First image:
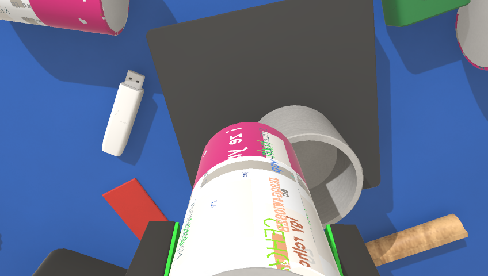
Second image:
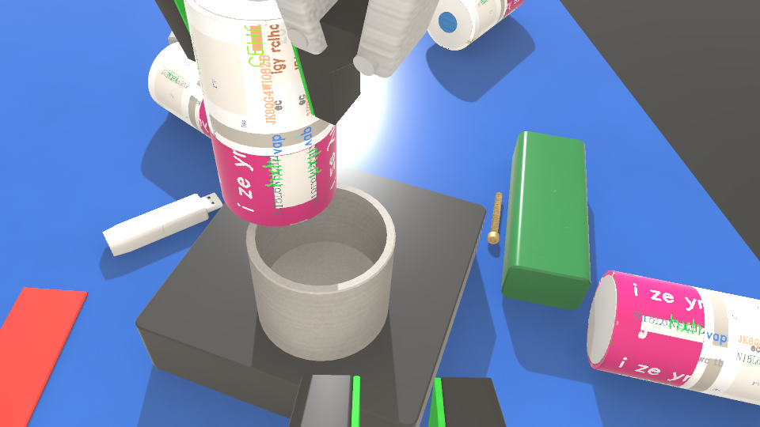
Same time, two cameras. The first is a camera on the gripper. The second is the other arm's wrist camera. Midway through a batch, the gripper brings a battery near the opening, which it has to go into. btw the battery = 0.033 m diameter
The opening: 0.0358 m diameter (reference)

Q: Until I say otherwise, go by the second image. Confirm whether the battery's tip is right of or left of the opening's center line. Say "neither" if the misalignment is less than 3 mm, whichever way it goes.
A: Left
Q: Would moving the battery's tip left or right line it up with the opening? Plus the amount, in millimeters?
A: Right, 11 mm
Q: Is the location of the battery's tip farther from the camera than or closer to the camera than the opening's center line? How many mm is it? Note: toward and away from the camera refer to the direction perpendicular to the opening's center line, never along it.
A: Farther, 19 mm
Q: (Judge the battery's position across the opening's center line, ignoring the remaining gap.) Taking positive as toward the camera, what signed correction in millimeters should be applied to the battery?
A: +19 mm
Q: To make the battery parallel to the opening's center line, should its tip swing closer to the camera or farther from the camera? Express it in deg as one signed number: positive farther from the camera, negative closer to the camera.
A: 0
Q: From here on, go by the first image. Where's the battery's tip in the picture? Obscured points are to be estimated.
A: (248, 166)
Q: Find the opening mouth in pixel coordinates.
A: (306, 186)
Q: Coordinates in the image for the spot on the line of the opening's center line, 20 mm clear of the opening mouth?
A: (318, 221)
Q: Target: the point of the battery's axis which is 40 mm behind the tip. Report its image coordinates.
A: (252, 247)
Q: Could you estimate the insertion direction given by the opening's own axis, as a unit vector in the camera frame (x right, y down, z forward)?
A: [0.00, -0.38, 0.93]
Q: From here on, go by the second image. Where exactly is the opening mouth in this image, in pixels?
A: (321, 232)
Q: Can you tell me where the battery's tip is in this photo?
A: (279, 185)
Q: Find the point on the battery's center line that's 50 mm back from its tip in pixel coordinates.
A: (264, 30)
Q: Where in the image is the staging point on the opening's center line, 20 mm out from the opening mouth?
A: (319, 179)
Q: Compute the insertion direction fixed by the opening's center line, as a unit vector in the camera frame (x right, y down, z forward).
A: [-0.05, 0.68, 0.73]
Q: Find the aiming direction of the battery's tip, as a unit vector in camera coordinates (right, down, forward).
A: [-0.05, 0.68, 0.73]
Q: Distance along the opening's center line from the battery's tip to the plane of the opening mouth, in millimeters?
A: 0 mm
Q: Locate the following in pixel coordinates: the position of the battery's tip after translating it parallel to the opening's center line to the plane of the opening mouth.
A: (279, 185)
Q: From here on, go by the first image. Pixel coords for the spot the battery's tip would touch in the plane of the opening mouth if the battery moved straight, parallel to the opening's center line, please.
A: (248, 166)
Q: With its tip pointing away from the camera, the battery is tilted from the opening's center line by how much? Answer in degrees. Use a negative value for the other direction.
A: 0
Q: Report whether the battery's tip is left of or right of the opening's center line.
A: Left
